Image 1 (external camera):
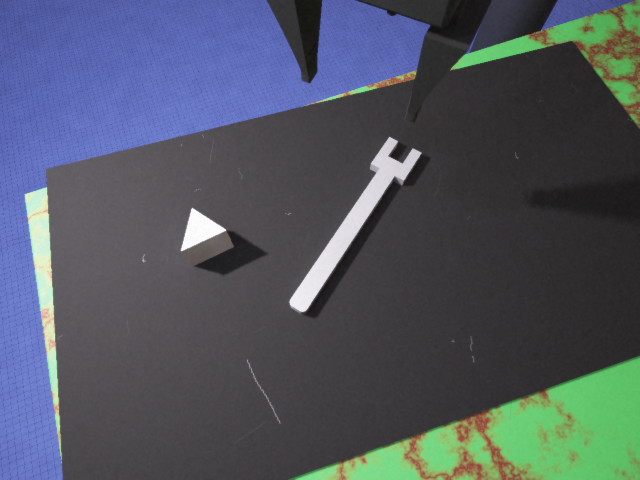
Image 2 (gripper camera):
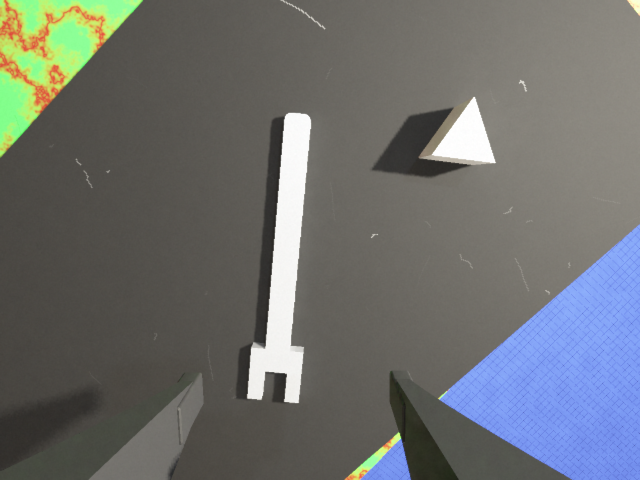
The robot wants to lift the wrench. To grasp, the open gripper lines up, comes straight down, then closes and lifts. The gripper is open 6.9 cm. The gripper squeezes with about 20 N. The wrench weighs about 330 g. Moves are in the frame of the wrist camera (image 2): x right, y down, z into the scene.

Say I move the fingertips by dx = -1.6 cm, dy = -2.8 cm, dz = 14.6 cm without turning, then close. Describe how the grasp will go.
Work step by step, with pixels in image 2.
Open fingertips: (237, 277) and (333, 276)
Their height above the table: 0.7 cm
Way in: clear.
The fingers overlap it by 0.4 cm from their tips.
Width at the pads: 1.7 cm
Once gripped, the pads press on it about 5° from head-on.
Weight: about 330 g
Center of mass: (284, 276), 0.0 cm horizontally from the middle of where it's gripped
The pads can hold that.
Answer: It's held firmly, and lifts cleanly.
